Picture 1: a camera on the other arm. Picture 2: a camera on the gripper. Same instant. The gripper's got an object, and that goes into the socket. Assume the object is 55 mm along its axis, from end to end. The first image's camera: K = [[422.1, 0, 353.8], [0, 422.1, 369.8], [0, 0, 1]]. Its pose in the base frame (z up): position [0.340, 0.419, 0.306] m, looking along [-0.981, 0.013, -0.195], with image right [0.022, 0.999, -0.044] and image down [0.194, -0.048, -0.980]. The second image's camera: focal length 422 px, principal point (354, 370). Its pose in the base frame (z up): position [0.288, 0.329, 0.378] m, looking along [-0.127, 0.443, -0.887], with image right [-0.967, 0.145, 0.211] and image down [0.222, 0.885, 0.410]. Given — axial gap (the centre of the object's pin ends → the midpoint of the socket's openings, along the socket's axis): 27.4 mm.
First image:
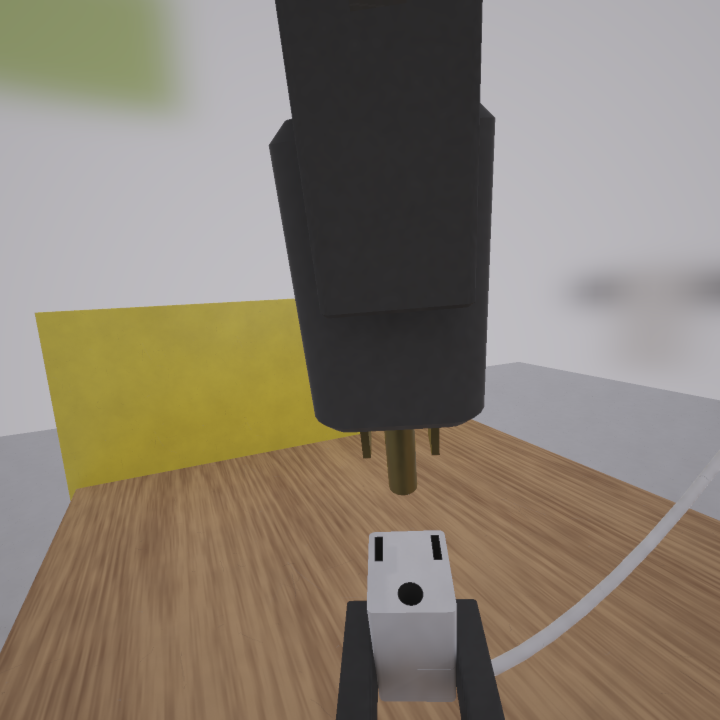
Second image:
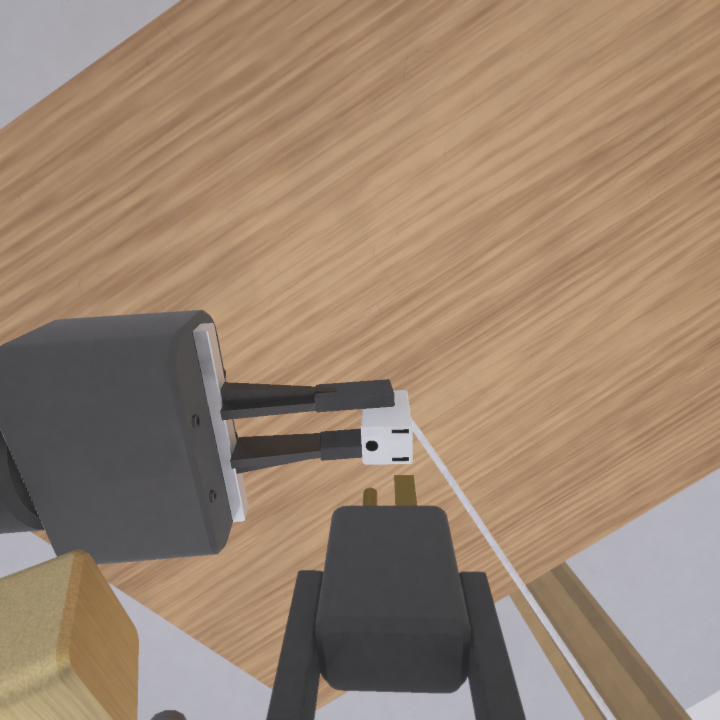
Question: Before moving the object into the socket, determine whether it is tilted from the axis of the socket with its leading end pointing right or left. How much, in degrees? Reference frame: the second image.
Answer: 0°
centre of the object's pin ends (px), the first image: (401, 465)
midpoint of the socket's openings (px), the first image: (408, 567)
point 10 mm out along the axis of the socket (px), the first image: (406, 533)
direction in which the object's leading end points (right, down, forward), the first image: [0.10, 0.89, 0.44]
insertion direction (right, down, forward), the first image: [0.10, 0.89, 0.44]
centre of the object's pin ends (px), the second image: (388, 492)
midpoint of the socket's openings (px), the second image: (387, 445)
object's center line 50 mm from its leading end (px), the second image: (392, 642)
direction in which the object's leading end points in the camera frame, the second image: [0.06, -0.39, 0.92]
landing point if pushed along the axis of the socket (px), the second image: (387, 445)
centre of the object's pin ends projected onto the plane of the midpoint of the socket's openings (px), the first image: (408, 567)
